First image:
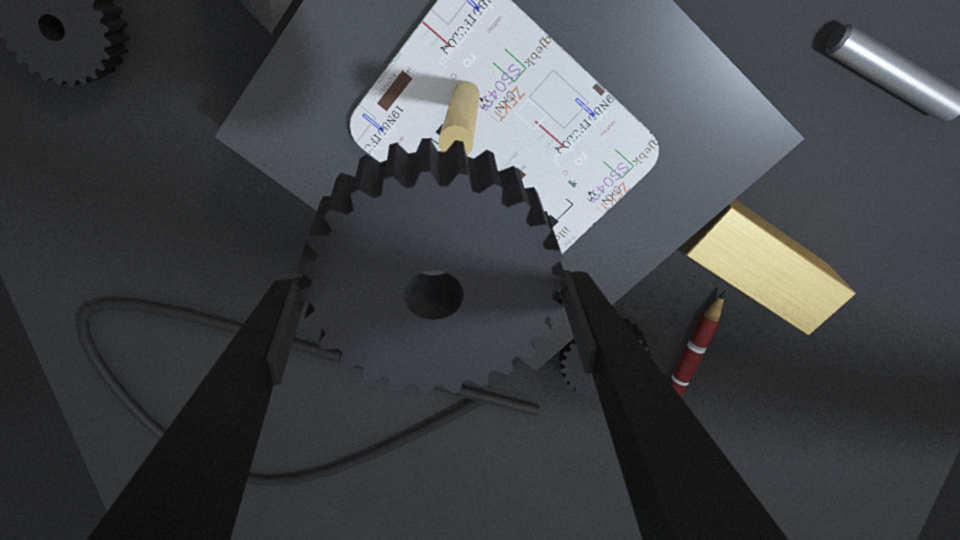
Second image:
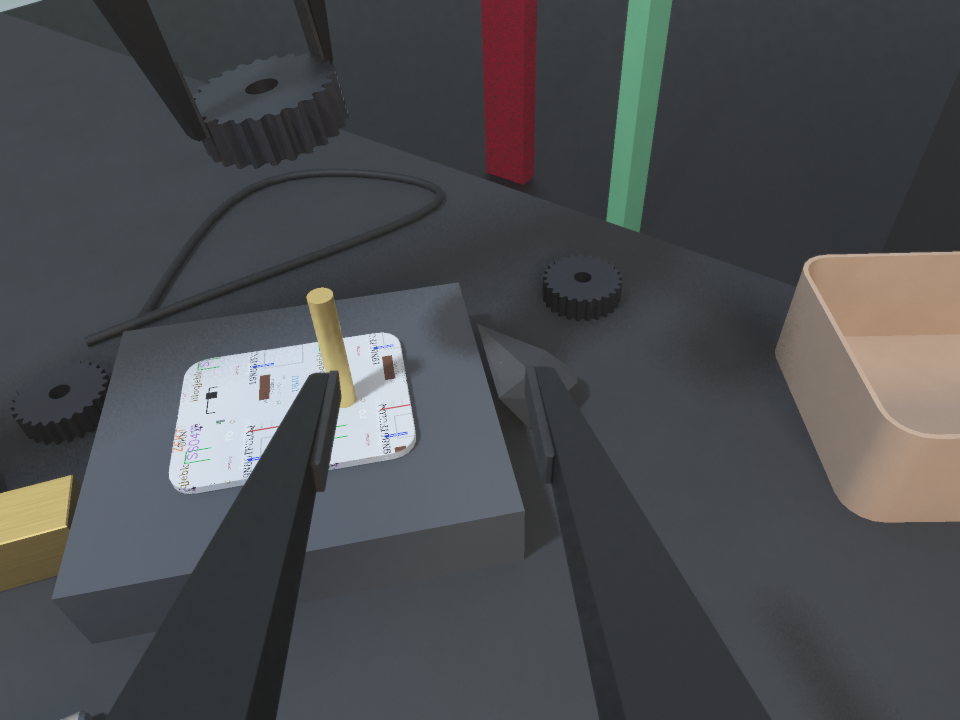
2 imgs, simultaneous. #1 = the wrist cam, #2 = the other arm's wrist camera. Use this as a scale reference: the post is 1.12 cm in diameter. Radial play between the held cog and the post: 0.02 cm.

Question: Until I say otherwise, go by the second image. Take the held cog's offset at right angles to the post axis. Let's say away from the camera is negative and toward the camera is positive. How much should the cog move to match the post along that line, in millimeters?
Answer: +0.7 mm
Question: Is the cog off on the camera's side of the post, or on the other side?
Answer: the other side
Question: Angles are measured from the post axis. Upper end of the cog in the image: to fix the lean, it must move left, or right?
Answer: right
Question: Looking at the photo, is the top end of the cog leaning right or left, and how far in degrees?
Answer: Left, 7°
